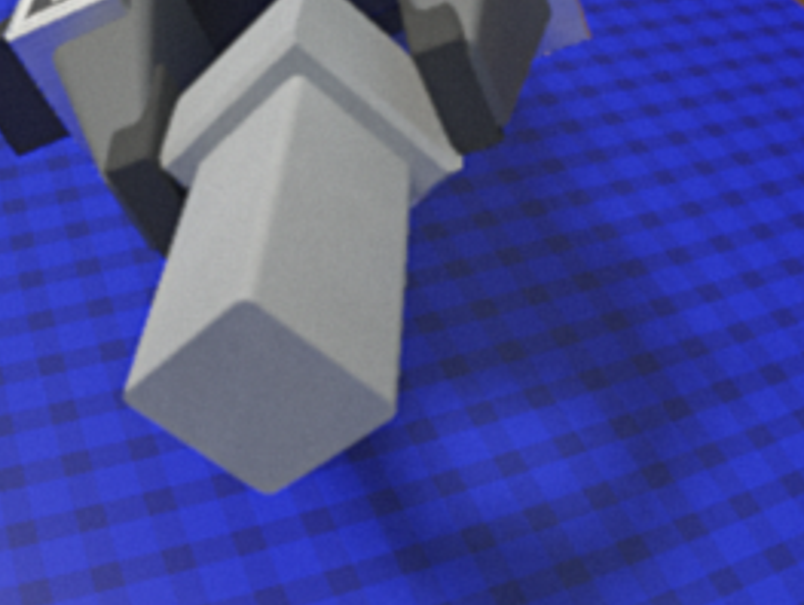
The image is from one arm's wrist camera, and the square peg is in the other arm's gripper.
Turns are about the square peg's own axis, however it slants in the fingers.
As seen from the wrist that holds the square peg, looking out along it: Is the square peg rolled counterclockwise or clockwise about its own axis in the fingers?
clockwise
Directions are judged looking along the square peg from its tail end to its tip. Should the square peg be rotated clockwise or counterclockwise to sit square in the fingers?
counterclockwise
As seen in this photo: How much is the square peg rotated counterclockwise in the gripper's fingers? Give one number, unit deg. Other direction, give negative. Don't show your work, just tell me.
24
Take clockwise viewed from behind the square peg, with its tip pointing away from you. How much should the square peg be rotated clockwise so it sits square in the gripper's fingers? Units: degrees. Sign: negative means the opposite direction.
-24
